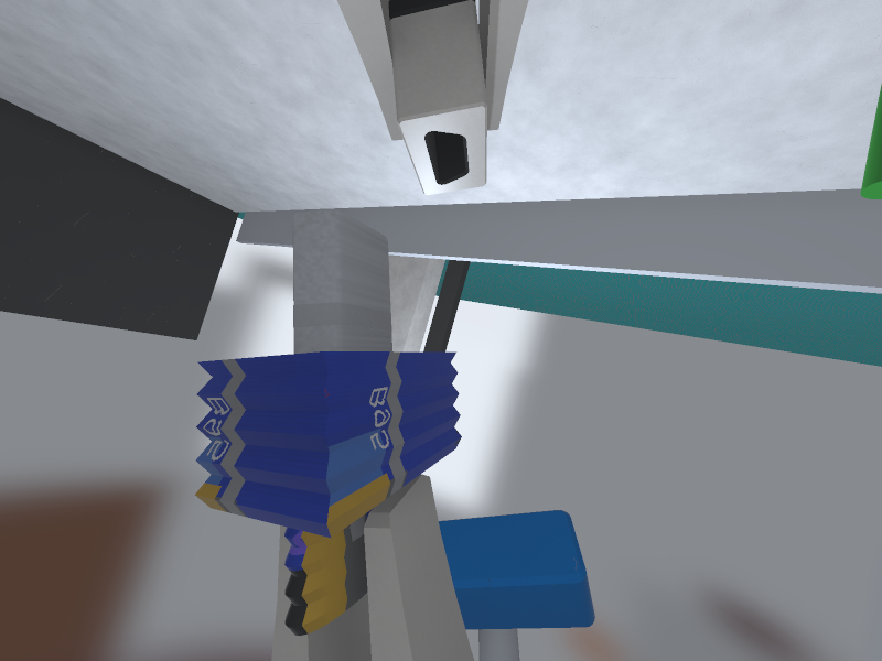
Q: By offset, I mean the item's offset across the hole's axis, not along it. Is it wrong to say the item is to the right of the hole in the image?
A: Yes
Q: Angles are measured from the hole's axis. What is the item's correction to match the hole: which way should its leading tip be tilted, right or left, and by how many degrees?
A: Left, 2 degrees
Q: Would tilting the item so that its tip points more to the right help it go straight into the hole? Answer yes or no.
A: no
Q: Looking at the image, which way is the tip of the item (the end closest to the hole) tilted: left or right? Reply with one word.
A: right
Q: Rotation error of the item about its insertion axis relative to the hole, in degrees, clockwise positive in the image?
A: -18
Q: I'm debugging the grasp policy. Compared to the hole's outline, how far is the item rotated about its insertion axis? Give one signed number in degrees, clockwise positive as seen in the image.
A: -18°
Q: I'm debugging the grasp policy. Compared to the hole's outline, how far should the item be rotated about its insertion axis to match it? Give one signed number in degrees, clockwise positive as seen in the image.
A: 18°
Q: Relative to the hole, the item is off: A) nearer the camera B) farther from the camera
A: A
